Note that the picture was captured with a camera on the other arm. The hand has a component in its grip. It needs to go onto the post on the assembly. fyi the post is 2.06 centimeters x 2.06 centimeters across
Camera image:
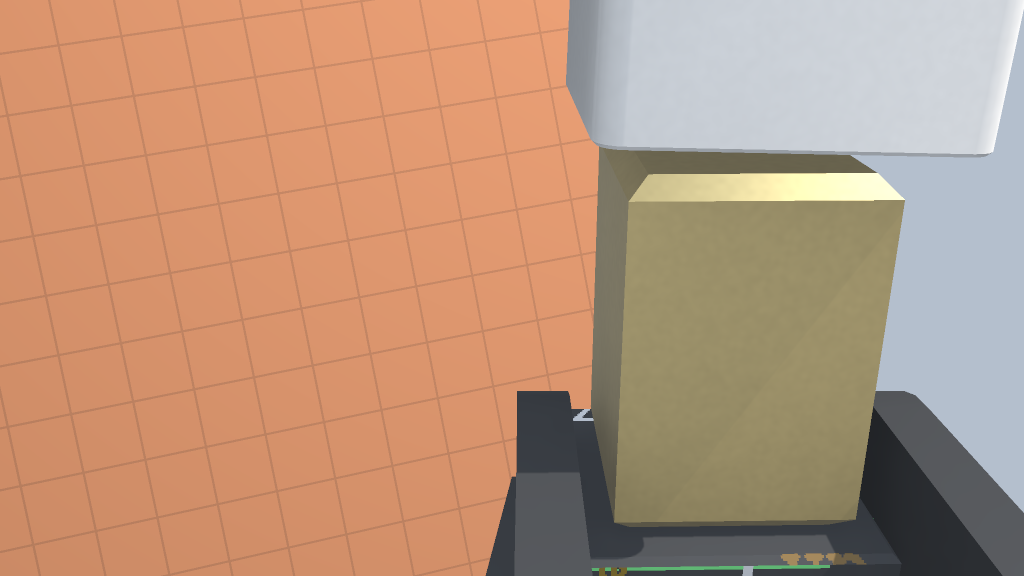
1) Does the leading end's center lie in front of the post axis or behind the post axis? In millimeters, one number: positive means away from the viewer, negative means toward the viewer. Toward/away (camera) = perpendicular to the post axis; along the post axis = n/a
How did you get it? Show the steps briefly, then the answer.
Leading end at (747, 115), post at (735, 148)
Gap along the axis ≈ 3.2 mm
Pushed straight on, it lands at (744, 155)
Its miss has a component of 6.6 px toward the viewer
Scale that way ≈ 2.68 px/mm
Offset = 6.6 / 2.68 = 2.5 mm
Answer: -2.5
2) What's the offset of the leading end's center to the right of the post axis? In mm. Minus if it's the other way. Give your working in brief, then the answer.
Leading end at (747, 115), post at (735, 148)
Gap along the axis ≈ 3.2 mm
Pushed straight on, it lands at (744, 155)
Its miss has a component of 9.1 px to the right
Scale that way ≈ 12.46 px/mm
Offset = 9.1 / 12.46 = 0.7 mm
Answer: 0.7
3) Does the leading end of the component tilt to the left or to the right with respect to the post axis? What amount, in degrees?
2 deg left
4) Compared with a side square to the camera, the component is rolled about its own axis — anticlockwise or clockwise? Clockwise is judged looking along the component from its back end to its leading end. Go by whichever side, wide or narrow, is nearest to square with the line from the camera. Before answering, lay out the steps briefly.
Across its leading end, its midline runs from (576, 111) to (917, 119)
Square to the camera, that would run from (578, 103) to (931, 128)
So it's rolled about 15° anticlockwise
Answer: Anticlockwise
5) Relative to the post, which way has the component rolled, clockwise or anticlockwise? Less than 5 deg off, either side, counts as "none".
none
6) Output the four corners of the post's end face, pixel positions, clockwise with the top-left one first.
(619, 127), (806, 126), (877, 172), (648, 174)
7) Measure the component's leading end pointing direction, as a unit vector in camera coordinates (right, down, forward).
[-0.03, 0.93, 0.36]
